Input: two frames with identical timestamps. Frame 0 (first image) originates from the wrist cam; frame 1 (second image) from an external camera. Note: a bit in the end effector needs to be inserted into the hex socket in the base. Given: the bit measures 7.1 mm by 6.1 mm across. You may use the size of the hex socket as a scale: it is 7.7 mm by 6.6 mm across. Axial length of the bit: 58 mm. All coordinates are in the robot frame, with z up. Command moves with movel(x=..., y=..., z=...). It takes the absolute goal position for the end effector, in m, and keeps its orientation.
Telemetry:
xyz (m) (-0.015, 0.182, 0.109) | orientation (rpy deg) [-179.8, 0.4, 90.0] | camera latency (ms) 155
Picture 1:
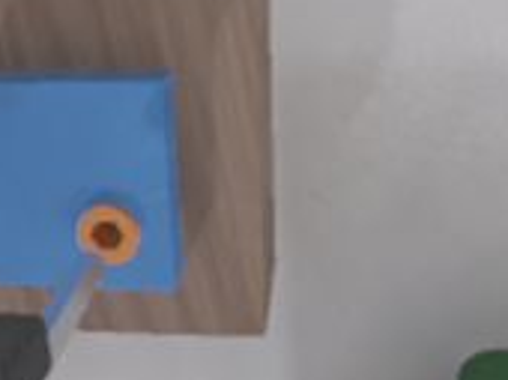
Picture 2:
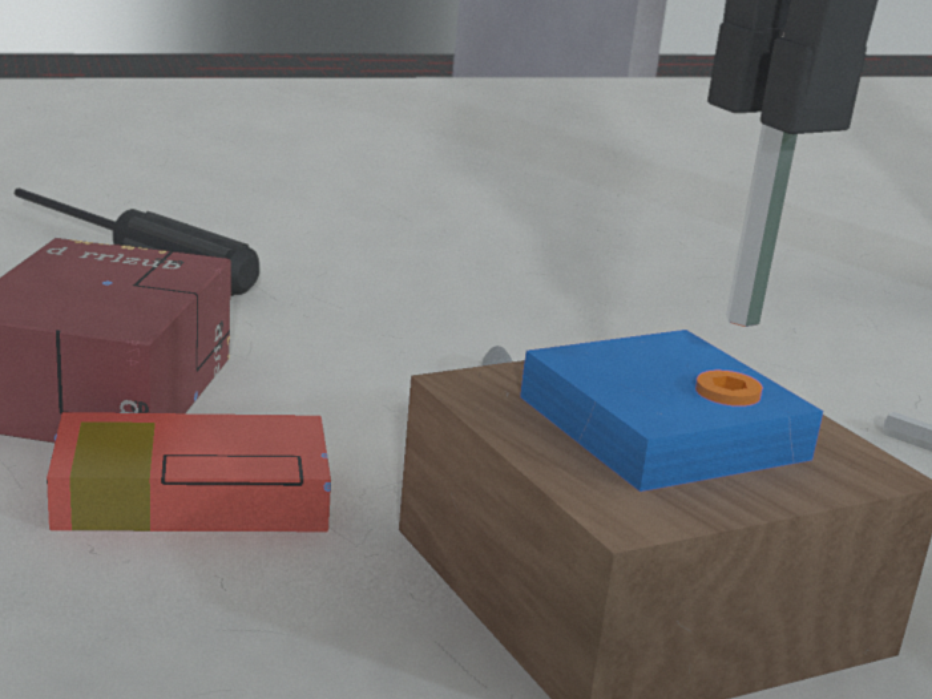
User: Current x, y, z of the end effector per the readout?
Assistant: (-0.015, 0.182, 0.109)

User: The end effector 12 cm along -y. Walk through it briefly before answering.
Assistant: Now at (-0.015, 0.182, 0.109)
Move by (0.000, -0.120, 0.000)
x: -0.015 + 0.000 = -0.015
y: 0.182 - 0.120 = 0.062
z: 0.109 + 0.000 = 0.109
Answer: movel(x=-0.015, y=0.062, z=0.109)

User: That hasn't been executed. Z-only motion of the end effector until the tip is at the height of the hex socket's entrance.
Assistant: movel(x=-0.015, y=0.182, z=0.095)
